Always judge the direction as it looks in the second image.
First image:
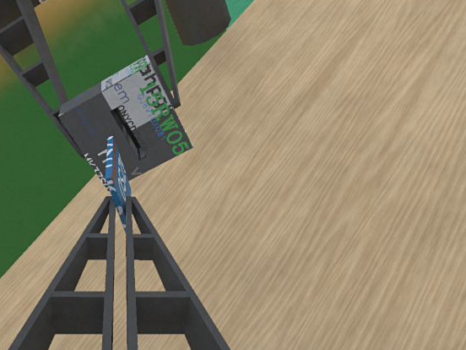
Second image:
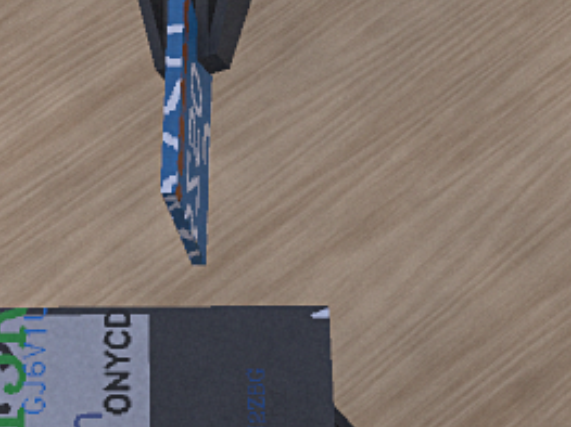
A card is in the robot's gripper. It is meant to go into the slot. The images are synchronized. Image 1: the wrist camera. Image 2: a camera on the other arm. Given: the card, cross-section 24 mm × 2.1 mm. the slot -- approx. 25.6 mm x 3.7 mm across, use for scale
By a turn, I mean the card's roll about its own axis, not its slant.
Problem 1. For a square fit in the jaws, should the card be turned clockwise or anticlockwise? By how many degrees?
17.3° anticlockwise
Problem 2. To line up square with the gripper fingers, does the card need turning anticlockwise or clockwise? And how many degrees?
17.3° anticlockwise
